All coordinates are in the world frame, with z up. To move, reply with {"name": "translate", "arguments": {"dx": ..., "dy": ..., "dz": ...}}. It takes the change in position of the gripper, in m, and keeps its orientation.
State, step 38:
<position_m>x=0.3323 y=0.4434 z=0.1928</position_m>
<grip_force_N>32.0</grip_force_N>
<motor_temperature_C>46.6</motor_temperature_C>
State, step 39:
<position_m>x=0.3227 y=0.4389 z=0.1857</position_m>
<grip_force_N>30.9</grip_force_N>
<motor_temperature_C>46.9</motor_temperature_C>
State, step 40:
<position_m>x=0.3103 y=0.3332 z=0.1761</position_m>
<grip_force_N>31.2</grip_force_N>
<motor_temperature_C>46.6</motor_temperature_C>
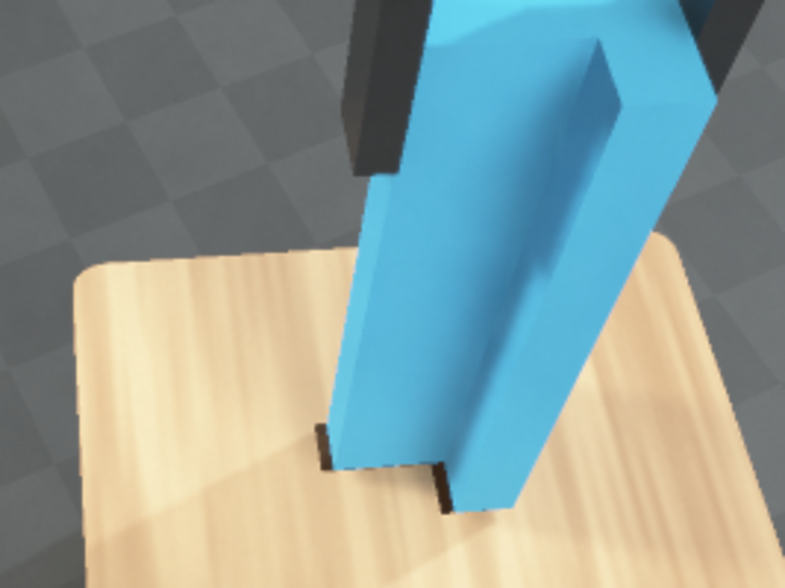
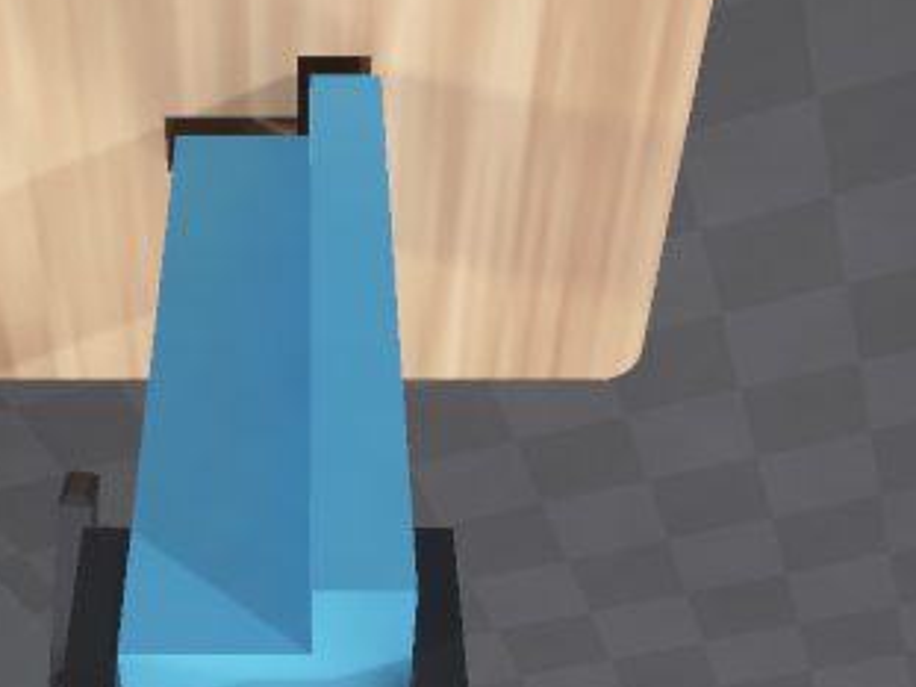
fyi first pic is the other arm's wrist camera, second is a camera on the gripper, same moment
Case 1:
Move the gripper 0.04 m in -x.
{"name": "translate", "arguments": {"dx": -0.0400, "dy": 0.0000, "dz": 0.0000}}

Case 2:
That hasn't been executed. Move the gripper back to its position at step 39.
{"name": "translate", "arguments": {"dx": 0.0124, "dy": 0.1057, "dz": 0.0096}}

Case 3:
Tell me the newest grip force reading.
31.2 N
